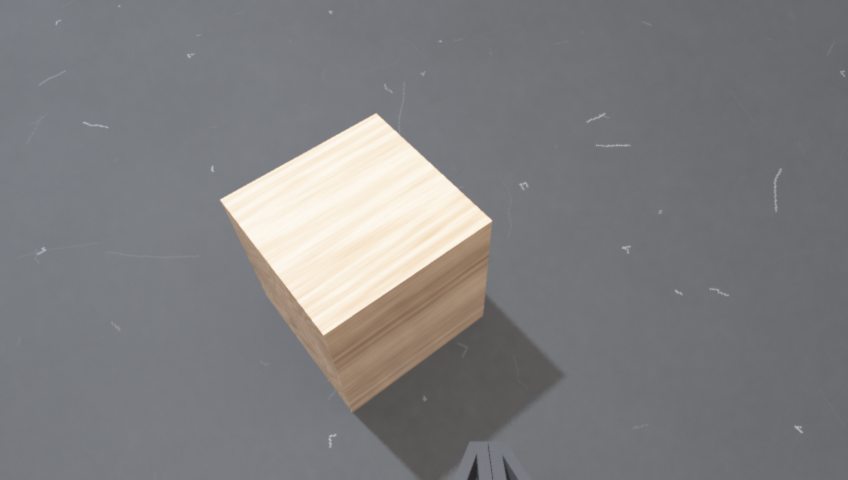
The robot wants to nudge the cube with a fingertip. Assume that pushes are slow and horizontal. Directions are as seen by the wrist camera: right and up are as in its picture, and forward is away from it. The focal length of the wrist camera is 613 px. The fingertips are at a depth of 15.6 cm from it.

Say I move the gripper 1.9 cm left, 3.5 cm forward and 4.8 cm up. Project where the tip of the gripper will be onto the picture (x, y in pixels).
(415, 257)

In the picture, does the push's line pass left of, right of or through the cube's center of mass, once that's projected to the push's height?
Right of it

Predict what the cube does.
It slides, and turns counterclockwise by about 15° (seen from above).
